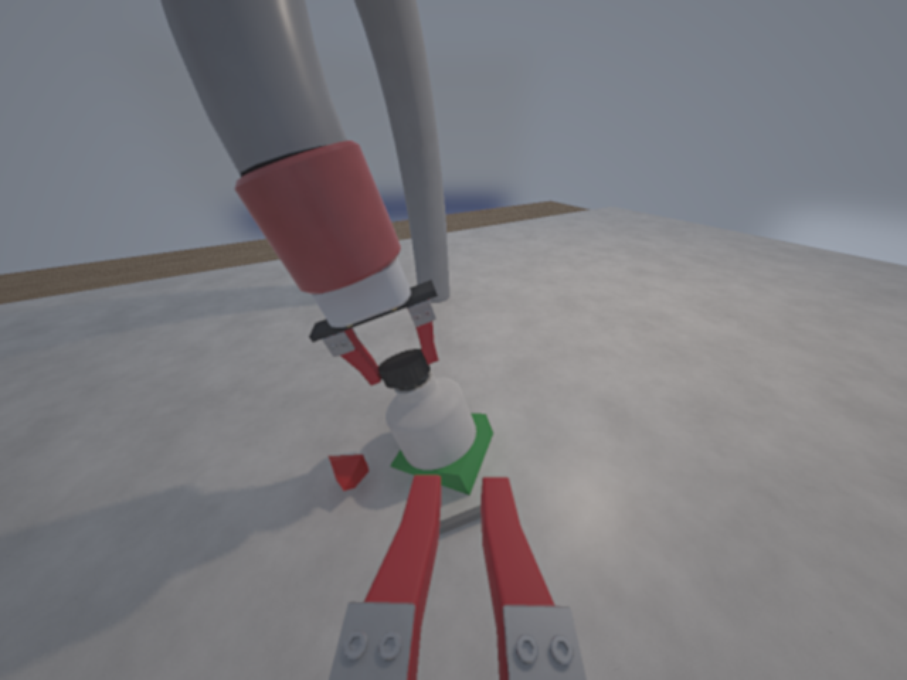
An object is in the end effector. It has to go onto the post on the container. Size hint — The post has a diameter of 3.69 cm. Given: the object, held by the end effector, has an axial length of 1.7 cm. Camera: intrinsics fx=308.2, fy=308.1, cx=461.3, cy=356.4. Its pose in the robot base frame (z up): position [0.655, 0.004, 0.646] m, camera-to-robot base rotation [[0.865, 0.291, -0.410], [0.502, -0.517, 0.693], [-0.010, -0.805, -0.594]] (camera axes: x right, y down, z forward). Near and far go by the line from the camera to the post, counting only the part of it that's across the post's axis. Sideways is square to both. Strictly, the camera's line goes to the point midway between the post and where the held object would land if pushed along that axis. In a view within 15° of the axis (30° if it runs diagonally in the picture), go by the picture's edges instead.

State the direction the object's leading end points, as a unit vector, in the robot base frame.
[0.36, -0.06, -0.93]
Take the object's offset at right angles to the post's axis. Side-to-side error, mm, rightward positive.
-2.4 mm
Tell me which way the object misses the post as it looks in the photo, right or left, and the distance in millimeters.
Left, 2.4 millimeters
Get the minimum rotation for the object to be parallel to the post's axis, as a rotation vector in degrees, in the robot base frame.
[6, 4, 2]
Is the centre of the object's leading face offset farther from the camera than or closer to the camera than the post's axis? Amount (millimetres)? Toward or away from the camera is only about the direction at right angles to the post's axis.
Unclear from this view: somewhere between 0.0 mm and 11.0 mm farther. A closer look or another angle would help.
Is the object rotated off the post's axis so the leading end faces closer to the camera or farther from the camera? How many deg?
Closer, 7 degrees
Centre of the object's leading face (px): (408, 375)
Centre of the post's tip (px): (413, 380)
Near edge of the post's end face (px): (417, 389)
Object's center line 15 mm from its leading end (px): (401, 361)
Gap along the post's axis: 5.2 mm
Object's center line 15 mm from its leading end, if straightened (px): (401, 361)
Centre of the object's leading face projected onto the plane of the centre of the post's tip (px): (410, 380)
